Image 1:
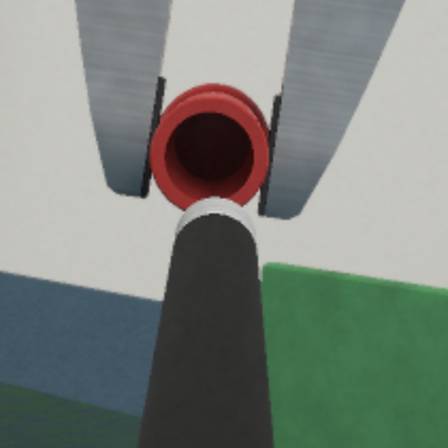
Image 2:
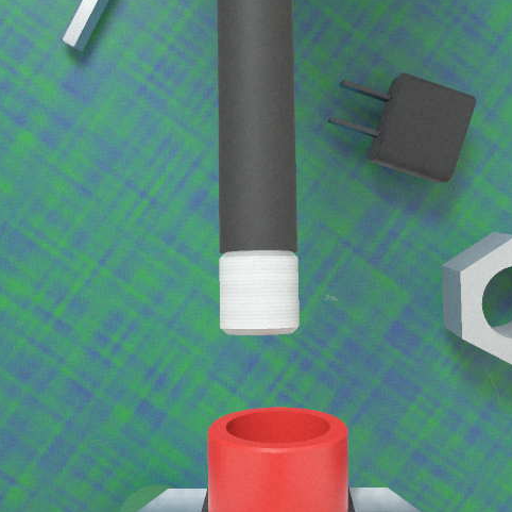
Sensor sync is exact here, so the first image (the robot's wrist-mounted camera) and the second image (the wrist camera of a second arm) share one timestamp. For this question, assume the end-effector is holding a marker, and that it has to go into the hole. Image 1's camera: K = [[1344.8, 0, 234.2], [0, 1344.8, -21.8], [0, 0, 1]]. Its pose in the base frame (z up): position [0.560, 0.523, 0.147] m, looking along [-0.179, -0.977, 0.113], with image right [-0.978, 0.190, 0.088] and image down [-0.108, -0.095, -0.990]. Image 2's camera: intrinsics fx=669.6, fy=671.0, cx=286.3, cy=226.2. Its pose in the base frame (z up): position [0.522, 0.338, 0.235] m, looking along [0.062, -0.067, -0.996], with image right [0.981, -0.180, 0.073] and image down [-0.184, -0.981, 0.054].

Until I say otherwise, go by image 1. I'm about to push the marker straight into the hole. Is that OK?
Not yet. Swing the marker's tail end 6° up in the image, pivoting on its leading end. Shift the marker 1.2 mm left and 11.5 mm up in the image. Then guide it straight in.
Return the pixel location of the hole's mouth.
(209, 156)
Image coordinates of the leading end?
(215, 236)
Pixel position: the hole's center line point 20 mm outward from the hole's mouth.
(207, 165)
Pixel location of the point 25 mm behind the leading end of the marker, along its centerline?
(213, 277)
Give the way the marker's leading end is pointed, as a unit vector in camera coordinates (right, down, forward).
[0.00, -0.03, 1.00]
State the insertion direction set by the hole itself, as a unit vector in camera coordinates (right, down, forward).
[0.00, 0.07, 1.00]
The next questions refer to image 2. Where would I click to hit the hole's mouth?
(278, 425)
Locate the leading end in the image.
(259, 332)
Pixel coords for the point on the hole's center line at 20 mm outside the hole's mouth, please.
(277, 283)
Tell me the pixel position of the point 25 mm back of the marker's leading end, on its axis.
(257, 175)
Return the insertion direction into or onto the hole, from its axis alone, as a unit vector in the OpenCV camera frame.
[0.00, 1.00, 0.01]
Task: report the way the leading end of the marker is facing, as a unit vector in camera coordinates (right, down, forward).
[0.02, 1.00, -0.09]
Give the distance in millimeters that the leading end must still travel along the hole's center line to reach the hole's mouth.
11.2 mm
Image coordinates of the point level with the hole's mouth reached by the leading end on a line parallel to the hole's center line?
(259, 404)
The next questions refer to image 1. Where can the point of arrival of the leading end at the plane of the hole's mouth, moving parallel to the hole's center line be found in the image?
(216, 227)
